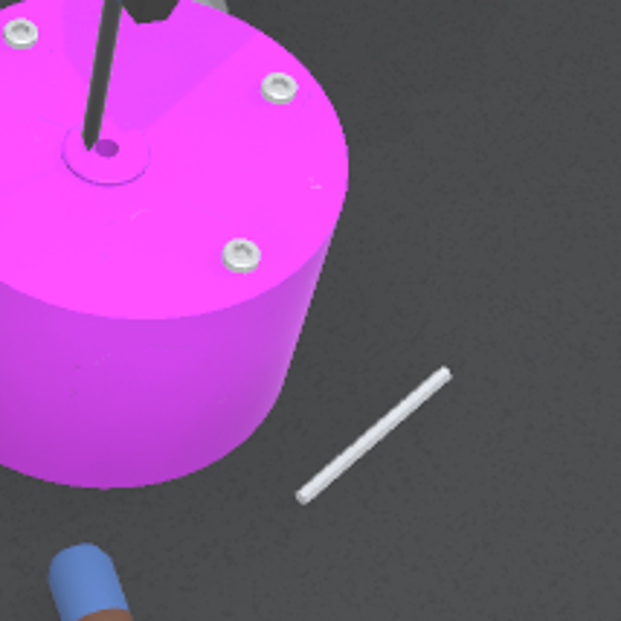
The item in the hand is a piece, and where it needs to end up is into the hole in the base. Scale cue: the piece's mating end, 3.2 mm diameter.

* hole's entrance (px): (106, 148)
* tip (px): (88, 150)
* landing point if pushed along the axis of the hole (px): (87, 154)
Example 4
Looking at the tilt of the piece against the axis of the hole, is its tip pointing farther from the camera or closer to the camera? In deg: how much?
farther, 9 degrees
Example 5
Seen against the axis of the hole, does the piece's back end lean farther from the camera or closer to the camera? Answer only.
closer
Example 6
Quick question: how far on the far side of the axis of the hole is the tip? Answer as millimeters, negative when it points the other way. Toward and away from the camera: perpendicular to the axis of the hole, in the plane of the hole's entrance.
-2.1
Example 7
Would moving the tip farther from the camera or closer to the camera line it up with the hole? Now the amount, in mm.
farther, 2.1 mm
